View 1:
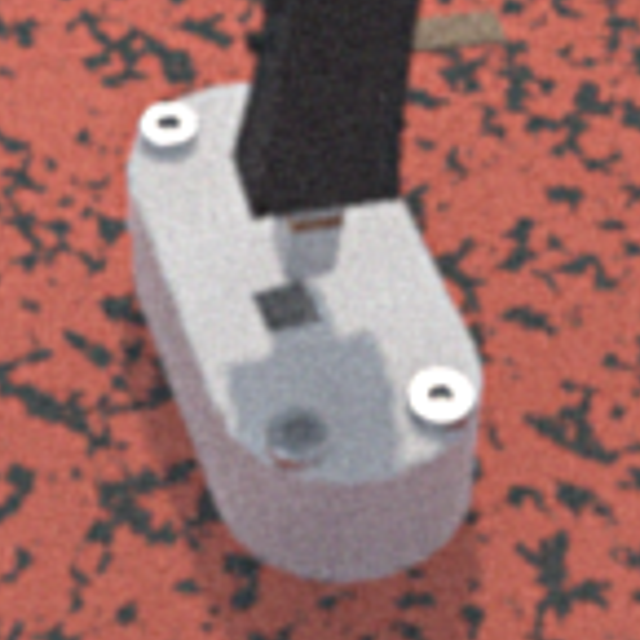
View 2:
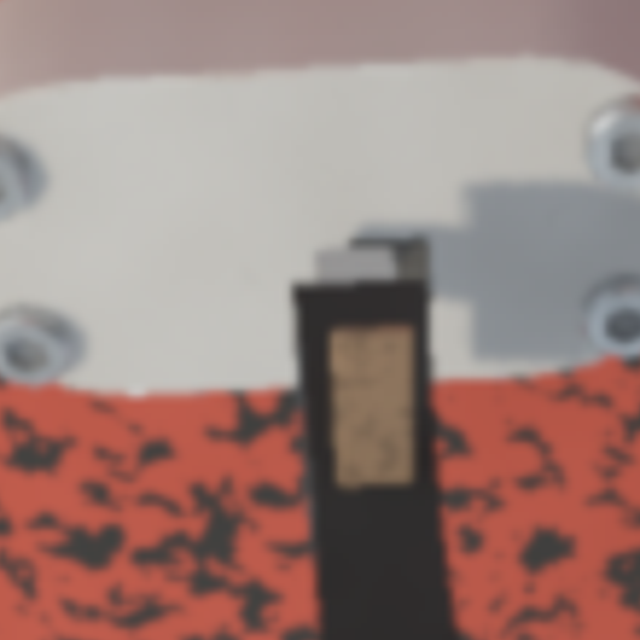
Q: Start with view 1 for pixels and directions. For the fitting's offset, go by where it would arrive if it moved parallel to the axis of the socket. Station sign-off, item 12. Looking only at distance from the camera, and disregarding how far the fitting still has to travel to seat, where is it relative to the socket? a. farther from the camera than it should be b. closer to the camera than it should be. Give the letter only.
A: a

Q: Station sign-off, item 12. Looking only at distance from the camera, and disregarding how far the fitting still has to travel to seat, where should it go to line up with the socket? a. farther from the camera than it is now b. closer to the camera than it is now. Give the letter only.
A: b

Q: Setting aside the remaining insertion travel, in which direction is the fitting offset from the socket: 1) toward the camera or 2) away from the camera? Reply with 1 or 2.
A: 2

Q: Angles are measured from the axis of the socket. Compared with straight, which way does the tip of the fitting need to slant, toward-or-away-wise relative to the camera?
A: Toward the camera

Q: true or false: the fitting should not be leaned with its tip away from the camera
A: true

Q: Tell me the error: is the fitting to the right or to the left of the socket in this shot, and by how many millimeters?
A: To the right, 1.3 millimeters

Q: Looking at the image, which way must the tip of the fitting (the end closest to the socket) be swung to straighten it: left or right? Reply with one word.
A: right

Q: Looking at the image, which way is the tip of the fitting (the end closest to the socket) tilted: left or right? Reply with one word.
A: left
